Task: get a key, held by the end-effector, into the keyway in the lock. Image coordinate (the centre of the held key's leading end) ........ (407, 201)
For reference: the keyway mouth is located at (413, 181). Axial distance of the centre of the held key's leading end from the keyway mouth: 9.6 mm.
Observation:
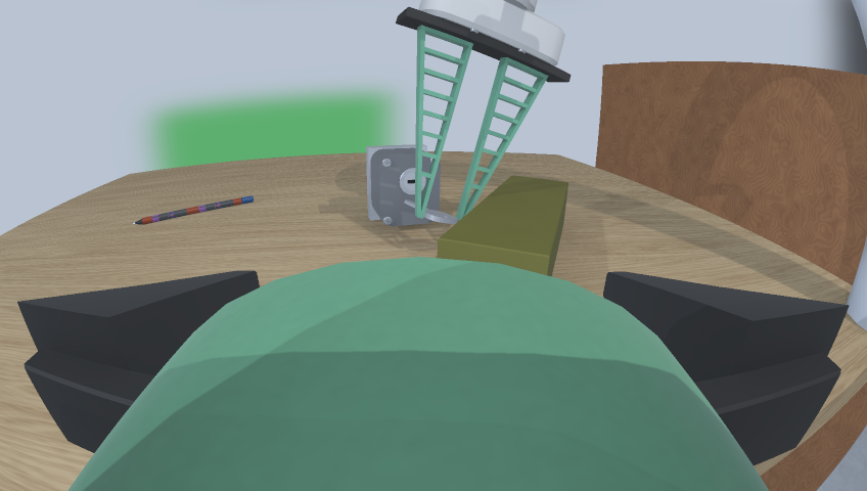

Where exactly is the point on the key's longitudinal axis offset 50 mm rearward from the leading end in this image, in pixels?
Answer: (445, 219)

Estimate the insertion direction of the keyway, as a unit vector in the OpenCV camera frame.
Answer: [-0.32, -0.36, 0.88]

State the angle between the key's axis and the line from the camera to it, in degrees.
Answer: 33°

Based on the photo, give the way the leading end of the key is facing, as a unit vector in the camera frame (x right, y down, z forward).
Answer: [-0.54, -0.34, 0.77]

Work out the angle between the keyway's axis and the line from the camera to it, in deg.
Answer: 20°

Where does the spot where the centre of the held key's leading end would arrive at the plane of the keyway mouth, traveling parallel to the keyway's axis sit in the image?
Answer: (404, 198)

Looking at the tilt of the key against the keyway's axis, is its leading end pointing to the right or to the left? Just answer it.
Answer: left

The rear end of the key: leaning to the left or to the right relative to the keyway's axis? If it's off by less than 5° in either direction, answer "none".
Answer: right

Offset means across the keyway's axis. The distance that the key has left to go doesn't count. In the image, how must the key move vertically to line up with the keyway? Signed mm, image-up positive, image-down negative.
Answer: +12 mm

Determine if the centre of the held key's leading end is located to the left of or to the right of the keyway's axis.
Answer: left

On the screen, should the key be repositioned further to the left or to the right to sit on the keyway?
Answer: It should be repositioned further to the right.

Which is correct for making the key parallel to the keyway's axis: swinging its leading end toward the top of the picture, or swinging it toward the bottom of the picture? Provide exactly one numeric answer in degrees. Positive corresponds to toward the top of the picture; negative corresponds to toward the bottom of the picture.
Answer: -1

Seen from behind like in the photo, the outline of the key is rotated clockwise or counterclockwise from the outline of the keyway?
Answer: clockwise

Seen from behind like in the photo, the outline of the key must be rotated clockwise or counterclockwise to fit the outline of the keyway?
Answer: counterclockwise
